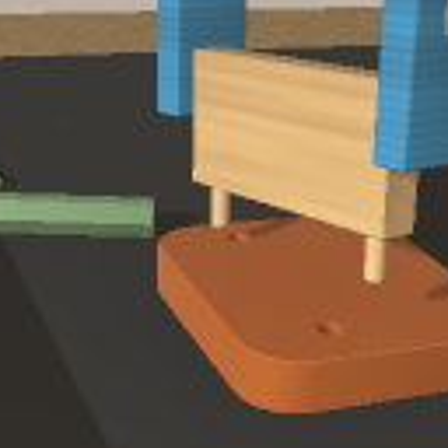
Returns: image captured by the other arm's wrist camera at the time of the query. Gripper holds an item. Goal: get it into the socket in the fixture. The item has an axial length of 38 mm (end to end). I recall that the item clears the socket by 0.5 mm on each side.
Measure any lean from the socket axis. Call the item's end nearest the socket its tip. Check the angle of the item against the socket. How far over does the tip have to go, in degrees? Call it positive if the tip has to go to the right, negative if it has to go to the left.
-2°
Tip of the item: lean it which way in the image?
Left
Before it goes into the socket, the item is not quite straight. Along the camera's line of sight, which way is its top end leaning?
Away from the camera
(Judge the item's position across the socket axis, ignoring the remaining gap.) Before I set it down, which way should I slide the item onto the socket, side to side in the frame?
Left
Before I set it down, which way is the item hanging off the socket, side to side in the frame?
Right
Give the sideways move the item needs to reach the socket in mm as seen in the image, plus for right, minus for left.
-1.8 mm
